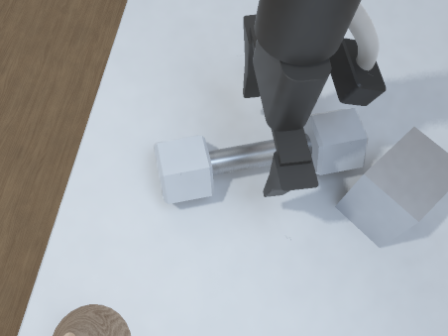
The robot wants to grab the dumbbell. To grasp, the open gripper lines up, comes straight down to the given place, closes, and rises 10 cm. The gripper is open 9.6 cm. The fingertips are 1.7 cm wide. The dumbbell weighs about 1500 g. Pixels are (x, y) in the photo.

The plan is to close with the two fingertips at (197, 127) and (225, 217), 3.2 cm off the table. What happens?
It slips out of the fingers as they lift.
